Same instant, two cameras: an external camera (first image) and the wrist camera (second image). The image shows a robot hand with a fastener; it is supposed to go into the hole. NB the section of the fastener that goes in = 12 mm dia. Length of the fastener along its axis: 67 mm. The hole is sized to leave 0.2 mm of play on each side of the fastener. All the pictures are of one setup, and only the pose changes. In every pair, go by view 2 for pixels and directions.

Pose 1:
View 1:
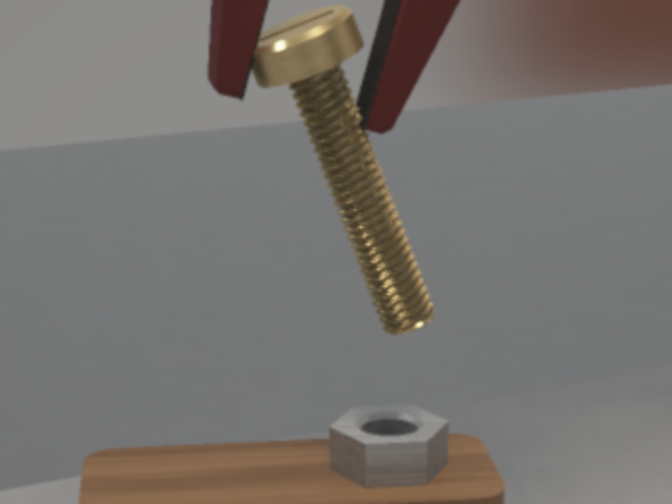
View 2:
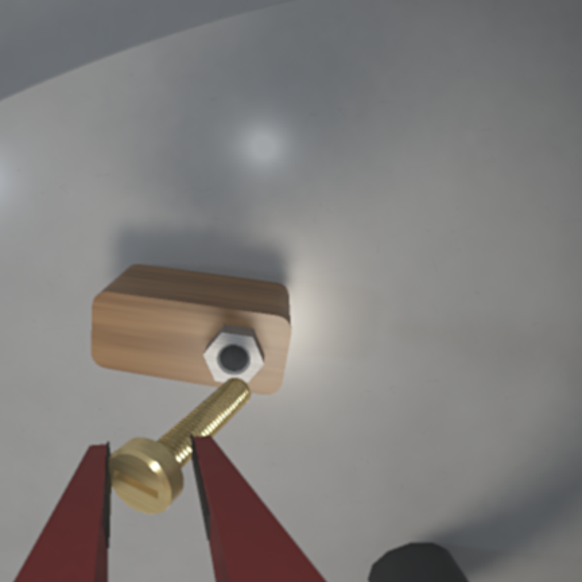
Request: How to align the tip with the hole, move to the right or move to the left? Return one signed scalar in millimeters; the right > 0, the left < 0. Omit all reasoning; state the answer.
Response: -4
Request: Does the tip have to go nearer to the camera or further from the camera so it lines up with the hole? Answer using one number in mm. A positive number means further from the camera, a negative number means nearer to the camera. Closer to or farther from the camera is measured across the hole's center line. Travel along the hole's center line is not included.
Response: -2
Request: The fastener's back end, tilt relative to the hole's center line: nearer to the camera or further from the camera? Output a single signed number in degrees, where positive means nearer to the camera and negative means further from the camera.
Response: -3
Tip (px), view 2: (237, 390)
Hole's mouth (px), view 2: (233, 359)

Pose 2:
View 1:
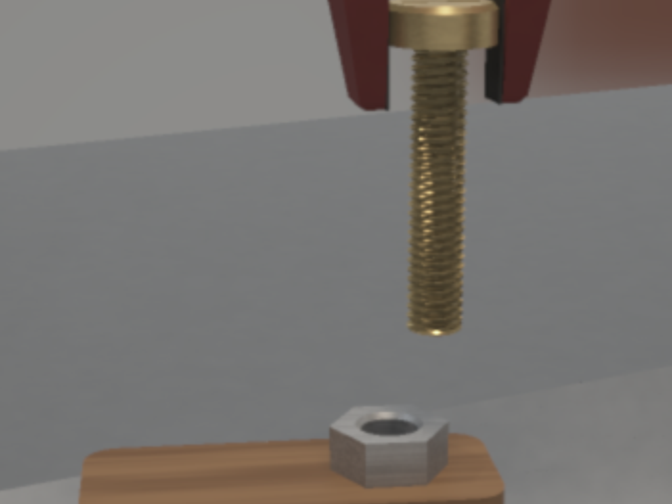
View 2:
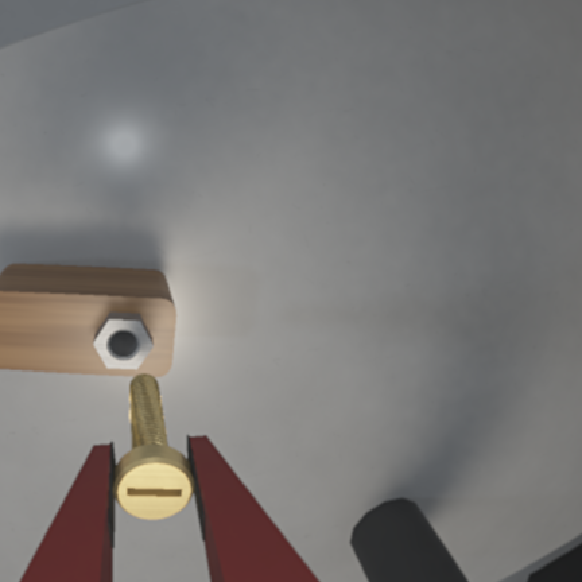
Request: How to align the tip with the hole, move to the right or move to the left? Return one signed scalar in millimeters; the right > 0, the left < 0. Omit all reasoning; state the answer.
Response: -8
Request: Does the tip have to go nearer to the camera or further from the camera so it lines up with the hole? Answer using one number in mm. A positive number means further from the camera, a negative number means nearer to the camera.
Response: -8
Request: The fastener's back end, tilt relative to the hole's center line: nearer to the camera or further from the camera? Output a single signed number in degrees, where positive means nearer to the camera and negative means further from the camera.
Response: 0
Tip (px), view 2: (143, 386)
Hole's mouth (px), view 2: (123, 345)

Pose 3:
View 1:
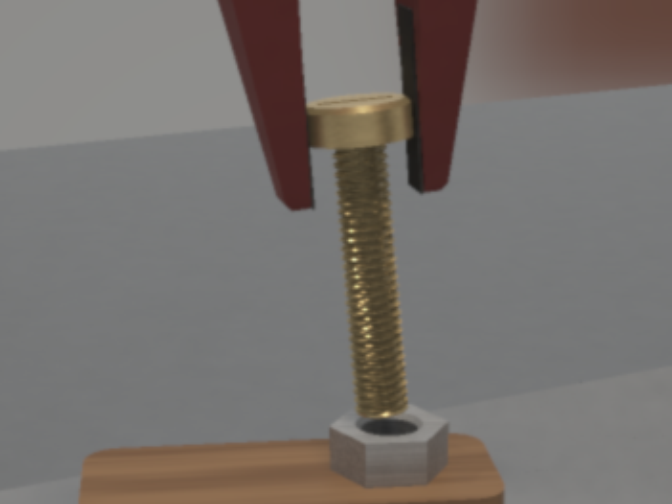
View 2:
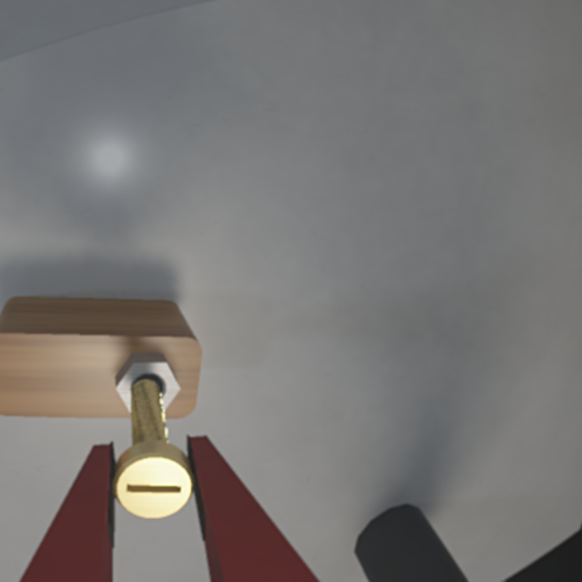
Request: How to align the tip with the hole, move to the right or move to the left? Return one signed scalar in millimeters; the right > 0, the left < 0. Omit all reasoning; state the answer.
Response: 2
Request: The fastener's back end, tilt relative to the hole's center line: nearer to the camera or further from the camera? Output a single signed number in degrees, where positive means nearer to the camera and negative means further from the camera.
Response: 4
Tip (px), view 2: (145, 392)
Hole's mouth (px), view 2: (148, 388)
